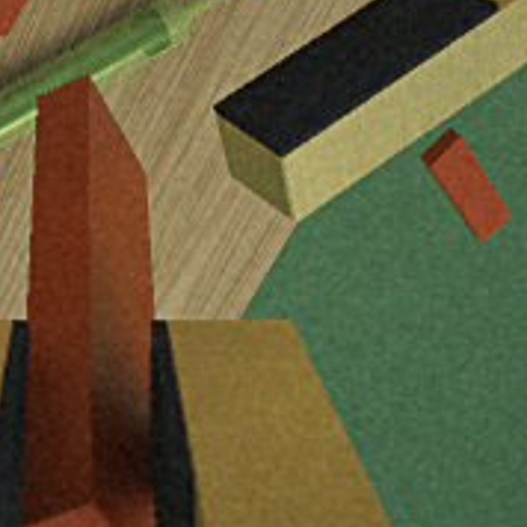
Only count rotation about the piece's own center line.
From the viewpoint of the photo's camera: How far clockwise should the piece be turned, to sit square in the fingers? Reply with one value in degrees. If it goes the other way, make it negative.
27.2
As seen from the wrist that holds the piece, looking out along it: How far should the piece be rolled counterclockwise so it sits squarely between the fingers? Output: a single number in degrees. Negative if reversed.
-27.2
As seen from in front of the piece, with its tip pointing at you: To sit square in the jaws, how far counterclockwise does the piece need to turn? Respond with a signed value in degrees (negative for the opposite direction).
27.2
